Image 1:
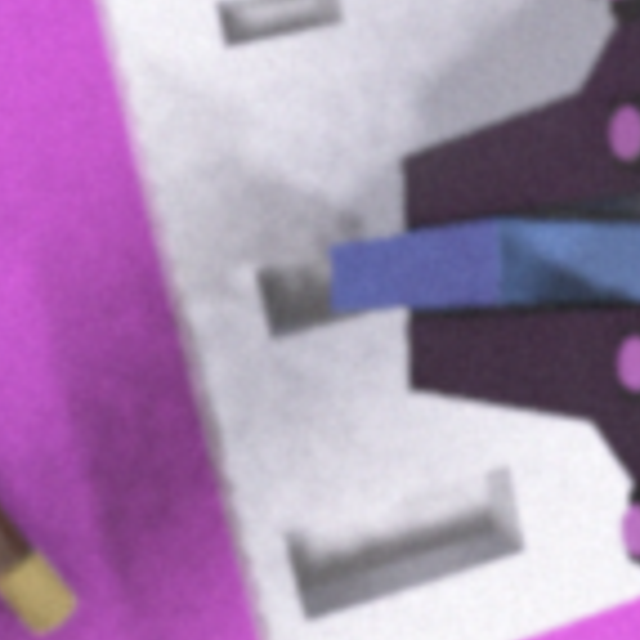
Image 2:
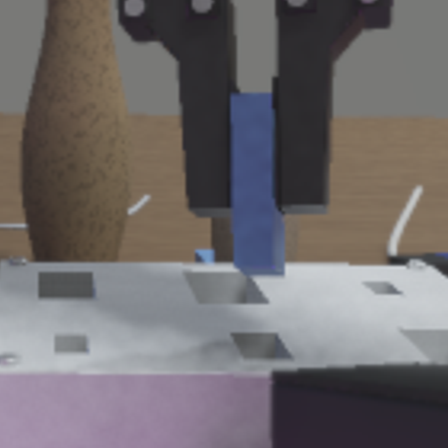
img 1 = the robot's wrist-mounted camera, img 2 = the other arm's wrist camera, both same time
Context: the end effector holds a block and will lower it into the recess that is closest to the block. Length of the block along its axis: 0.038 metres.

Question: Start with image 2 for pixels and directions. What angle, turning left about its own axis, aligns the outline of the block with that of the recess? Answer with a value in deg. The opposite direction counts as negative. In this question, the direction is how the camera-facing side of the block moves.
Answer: -14
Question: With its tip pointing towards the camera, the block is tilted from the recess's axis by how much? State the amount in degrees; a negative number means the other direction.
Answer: +15
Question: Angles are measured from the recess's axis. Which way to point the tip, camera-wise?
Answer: Away from the camera.
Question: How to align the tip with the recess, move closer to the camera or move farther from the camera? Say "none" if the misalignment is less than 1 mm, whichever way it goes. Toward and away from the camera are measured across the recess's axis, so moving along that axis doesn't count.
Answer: closer
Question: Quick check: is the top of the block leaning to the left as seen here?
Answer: Yes.
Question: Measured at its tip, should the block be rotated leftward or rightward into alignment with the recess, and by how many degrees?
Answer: Leftward, 3°
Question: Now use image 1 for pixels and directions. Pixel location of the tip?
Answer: (409, 278)
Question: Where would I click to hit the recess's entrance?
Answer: (347, 282)
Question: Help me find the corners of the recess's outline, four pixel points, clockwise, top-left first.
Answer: (253, 270), (422, 226), (438, 294), (270, 340)
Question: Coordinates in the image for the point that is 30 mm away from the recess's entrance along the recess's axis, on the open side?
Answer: (407, 290)
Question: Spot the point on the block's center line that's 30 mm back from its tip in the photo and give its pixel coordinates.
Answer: (546, 265)
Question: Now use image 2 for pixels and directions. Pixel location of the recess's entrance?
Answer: (260, 345)
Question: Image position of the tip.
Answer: (259, 272)
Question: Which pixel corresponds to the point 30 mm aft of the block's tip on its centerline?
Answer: (257, 137)
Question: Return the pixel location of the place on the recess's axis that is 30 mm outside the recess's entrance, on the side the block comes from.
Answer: (264, 208)
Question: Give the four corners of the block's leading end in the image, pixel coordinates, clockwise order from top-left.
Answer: (233, 267), (274, 267), (285, 276), (246, 277)
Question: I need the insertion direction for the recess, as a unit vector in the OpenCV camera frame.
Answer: [-0.01, 0.99, 0.13]
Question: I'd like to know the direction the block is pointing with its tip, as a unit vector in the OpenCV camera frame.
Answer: [0.00, 0.99, -0.13]
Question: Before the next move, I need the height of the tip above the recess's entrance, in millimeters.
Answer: 15.3 mm
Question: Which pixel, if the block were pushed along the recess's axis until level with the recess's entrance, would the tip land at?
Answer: (258, 340)
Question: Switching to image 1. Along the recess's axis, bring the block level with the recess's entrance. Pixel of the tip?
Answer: (378, 275)
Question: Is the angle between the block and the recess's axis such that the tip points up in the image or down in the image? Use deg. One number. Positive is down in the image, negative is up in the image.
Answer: +6
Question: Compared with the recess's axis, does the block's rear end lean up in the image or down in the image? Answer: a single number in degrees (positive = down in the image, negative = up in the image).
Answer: -6
